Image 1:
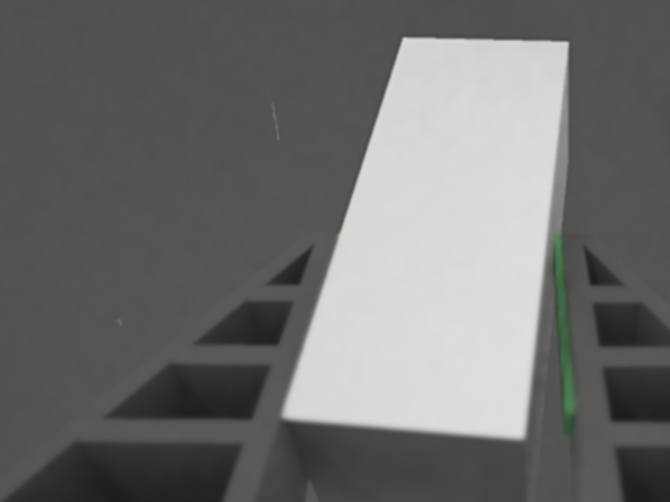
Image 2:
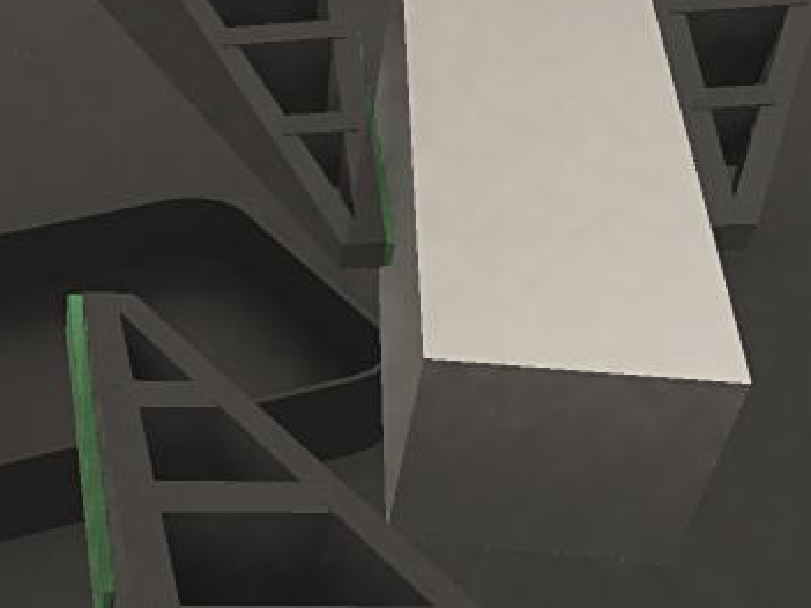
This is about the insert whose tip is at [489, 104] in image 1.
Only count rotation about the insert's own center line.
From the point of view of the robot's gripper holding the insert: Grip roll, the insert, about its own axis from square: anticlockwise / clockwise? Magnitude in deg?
Anticlockwise, 3.0 degrees
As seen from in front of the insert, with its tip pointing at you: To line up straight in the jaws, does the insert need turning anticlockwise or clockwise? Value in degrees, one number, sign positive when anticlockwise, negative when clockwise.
3.0
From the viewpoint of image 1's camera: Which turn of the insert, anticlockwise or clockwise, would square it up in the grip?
Clockwise
